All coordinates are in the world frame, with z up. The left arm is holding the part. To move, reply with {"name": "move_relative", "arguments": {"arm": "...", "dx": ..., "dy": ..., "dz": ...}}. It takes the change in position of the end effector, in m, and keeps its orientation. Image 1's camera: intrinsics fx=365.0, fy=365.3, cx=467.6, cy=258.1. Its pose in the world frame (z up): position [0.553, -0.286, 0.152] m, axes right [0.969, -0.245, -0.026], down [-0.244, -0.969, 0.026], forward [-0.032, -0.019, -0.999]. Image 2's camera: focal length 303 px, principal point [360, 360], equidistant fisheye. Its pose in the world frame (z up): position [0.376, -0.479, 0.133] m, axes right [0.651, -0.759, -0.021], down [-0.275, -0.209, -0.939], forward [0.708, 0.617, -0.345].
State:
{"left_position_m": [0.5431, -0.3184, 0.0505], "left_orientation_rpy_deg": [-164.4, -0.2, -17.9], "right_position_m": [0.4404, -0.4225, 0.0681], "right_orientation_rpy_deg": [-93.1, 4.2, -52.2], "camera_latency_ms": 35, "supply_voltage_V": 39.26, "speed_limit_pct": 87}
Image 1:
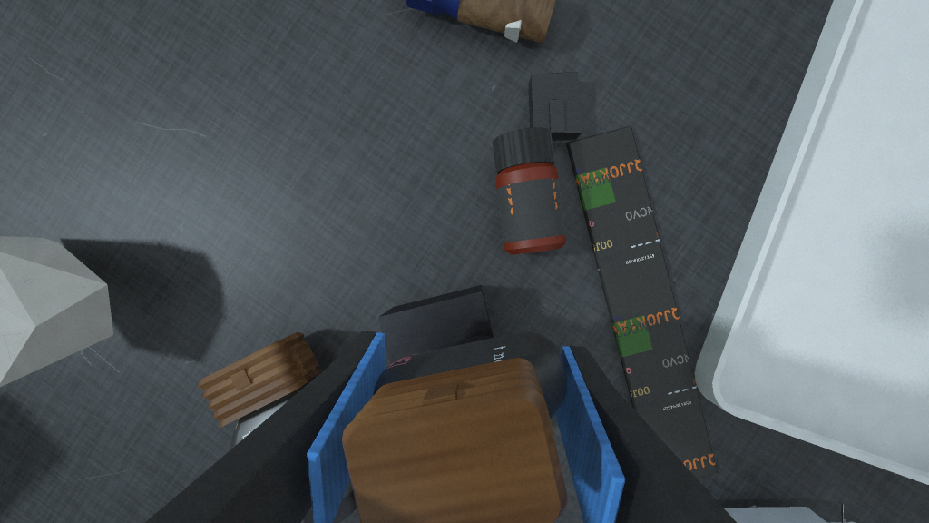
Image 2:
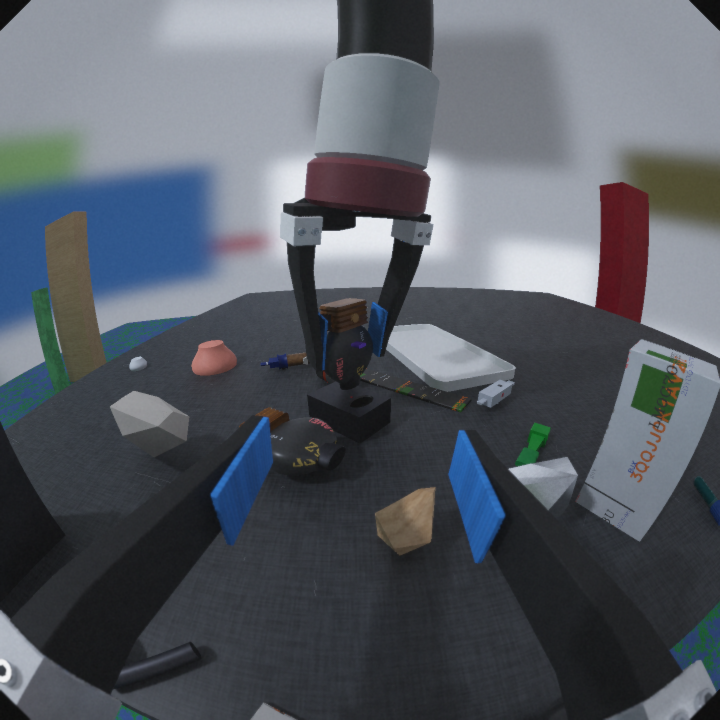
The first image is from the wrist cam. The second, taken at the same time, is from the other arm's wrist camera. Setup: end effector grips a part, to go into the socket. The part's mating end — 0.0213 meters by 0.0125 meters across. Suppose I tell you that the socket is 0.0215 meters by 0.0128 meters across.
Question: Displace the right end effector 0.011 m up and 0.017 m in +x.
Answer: {"name": "move_relative", "arguments": {"arm": "right", "dx": 0.0170, "dy": 0.0000, "dz": 0.0110}}
